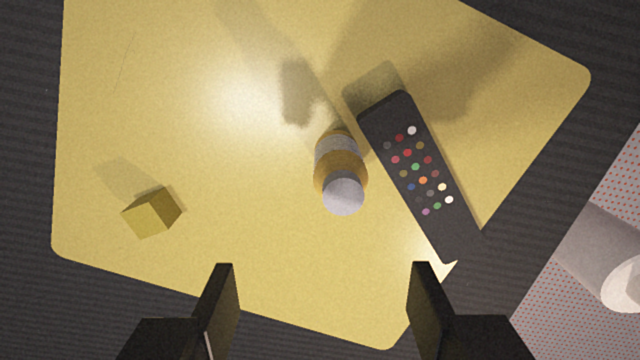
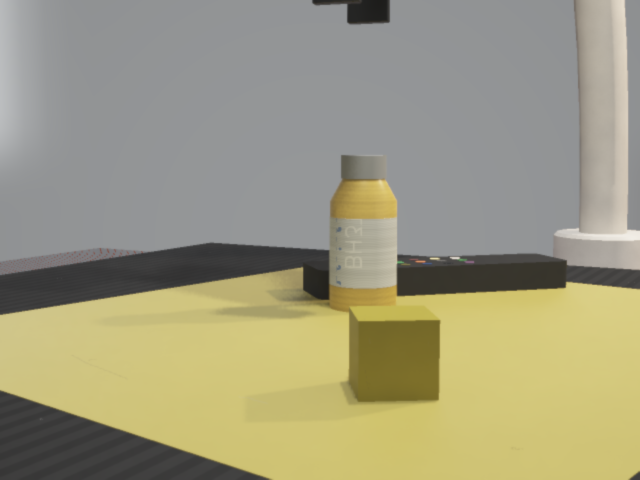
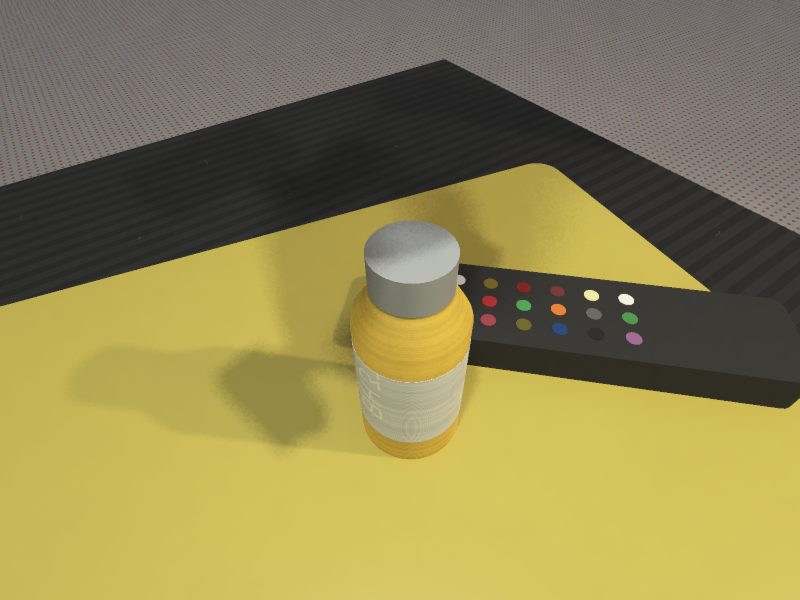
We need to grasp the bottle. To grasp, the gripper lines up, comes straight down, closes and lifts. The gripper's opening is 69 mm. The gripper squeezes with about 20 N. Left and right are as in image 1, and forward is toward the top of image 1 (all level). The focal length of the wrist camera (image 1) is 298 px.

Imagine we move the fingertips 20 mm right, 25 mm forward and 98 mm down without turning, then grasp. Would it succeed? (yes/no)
no

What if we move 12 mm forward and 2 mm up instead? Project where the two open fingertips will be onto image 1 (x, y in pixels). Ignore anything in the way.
(232, 267) and (413, 265)

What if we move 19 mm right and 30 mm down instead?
(290, 243) and (430, 242)
